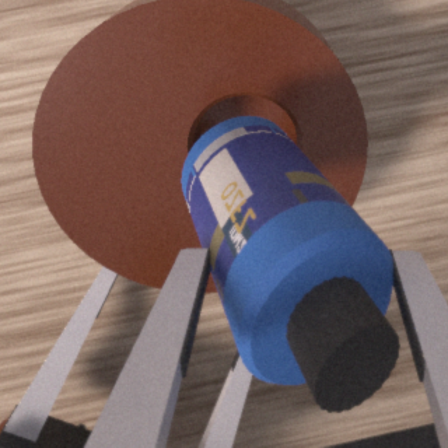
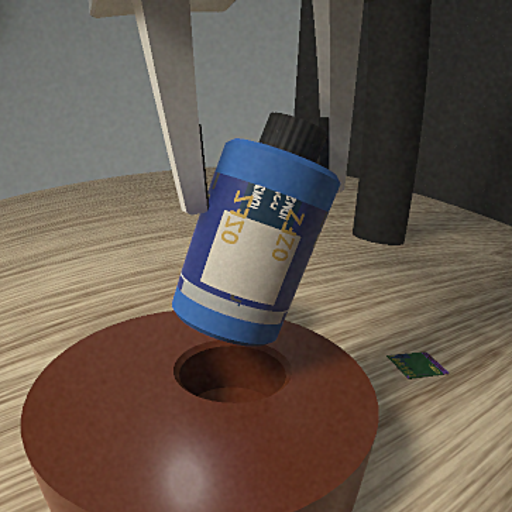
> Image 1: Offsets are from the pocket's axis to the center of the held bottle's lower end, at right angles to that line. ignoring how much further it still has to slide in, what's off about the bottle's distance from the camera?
it's too close
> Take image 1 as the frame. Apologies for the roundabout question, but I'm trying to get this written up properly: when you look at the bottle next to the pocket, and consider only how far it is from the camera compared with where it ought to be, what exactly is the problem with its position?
It's too close to the camera
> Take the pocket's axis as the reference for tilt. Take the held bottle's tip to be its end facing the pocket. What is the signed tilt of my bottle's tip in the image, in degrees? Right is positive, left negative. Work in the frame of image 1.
-19°
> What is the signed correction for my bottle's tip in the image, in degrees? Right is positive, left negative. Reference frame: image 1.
19°
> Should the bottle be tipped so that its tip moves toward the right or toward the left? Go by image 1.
Its tip should move toward the right.
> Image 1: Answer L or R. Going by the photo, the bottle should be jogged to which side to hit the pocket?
R
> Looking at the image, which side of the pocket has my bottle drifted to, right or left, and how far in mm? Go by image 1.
Left, 2.8 mm
